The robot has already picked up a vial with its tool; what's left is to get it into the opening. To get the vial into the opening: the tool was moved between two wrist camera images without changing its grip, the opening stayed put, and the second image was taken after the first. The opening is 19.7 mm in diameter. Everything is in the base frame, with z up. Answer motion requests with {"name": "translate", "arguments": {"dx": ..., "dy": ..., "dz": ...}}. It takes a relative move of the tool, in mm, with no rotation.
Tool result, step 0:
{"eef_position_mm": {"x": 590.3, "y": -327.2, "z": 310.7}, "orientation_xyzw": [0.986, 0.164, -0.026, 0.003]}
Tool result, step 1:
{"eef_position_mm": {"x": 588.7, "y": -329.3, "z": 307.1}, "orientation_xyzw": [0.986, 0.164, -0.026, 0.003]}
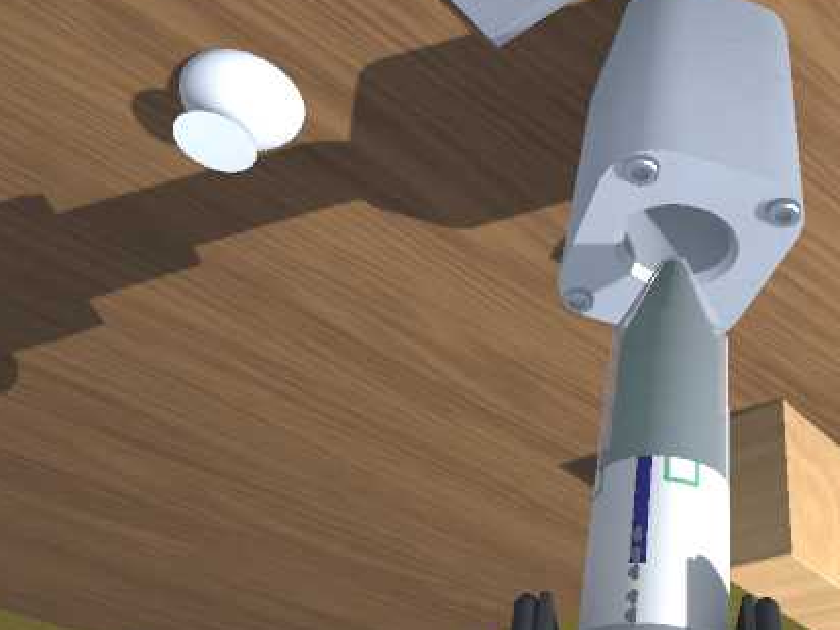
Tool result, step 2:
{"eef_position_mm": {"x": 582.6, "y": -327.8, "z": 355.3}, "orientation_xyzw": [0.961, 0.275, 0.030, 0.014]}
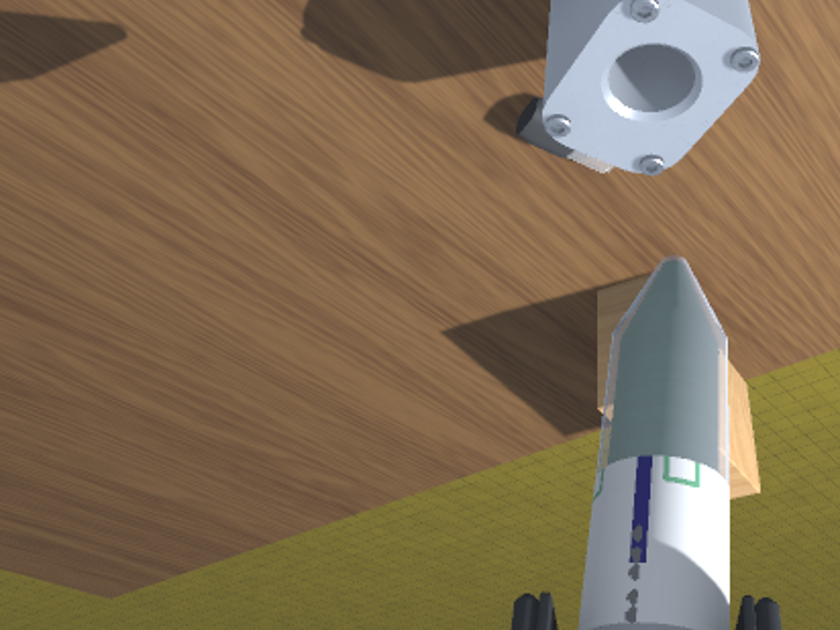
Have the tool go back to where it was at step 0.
{"name": "translate", "arguments": {"dx": 7.7, "dy": 0.6, "dz": -44.6}}
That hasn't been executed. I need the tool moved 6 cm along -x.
{"name": "translate", "arguments": {"dx": -60.0, "dy": 0.0, "dz": 0.0}}
